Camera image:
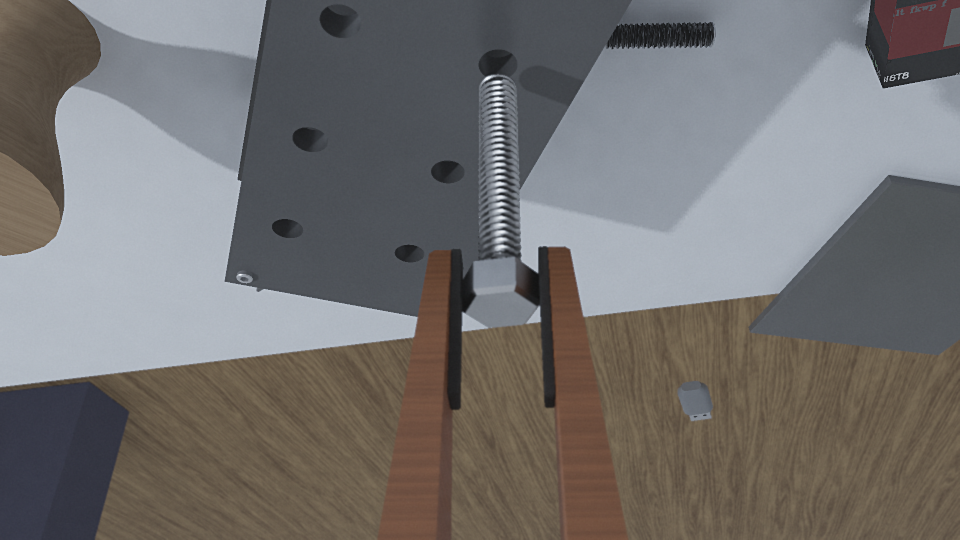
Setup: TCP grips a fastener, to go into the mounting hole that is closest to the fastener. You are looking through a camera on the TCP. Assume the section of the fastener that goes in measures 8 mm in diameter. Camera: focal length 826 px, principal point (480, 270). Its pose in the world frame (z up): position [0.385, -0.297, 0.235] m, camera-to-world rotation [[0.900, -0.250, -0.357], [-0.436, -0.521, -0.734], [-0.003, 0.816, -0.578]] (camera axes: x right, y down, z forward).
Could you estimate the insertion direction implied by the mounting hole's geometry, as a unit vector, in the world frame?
[0.00, 0.00, -1.00]
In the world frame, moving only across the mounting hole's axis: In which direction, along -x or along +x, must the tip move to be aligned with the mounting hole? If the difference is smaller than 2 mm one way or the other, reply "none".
none
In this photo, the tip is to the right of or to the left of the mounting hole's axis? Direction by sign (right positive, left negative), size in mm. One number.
-0.1
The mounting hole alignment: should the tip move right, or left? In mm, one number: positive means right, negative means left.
0.1
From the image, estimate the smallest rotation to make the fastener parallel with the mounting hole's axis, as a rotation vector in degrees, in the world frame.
[0, 0, 0]
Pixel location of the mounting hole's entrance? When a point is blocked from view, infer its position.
(498, 64)
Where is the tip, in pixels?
(497, 86)
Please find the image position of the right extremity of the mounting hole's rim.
(517, 64)
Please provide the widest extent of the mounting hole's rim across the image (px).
39 px
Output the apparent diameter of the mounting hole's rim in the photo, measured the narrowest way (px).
30 px
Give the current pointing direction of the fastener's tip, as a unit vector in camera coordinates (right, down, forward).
[0.00, -0.82, 0.57]
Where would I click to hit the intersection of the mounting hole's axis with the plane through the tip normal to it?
(498, 86)
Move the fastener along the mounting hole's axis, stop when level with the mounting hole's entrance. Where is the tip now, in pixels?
(497, 64)
